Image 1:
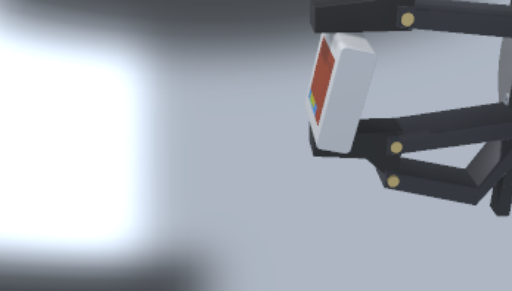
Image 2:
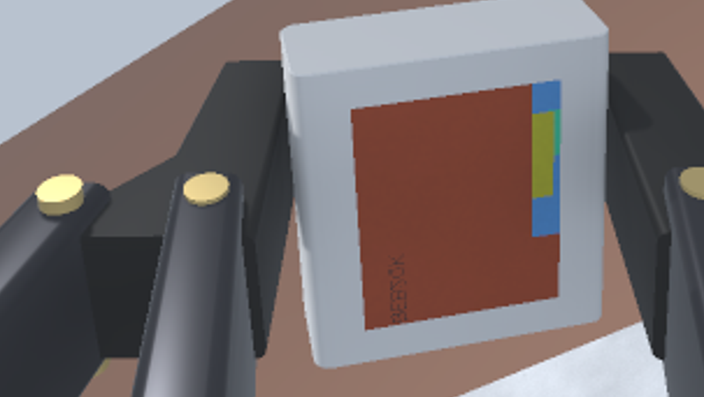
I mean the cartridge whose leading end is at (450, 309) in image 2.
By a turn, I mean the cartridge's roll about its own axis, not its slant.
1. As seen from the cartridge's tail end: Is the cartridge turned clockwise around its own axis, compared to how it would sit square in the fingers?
No

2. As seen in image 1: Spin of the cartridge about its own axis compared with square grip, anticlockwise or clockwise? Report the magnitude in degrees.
Clockwise, 13.1°

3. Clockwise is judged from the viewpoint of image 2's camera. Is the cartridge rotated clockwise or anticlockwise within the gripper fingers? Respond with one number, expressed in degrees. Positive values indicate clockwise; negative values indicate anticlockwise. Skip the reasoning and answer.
-13.1

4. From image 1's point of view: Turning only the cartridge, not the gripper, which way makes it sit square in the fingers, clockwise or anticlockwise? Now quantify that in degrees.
Anticlockwise, 13.1°
